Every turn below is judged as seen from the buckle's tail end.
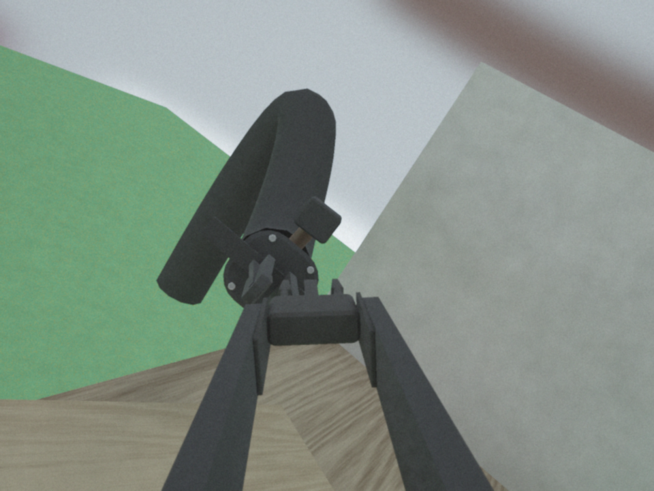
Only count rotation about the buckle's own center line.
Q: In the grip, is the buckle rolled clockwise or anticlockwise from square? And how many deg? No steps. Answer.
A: 2° clockwise
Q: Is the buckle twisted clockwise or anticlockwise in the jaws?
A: clockwise
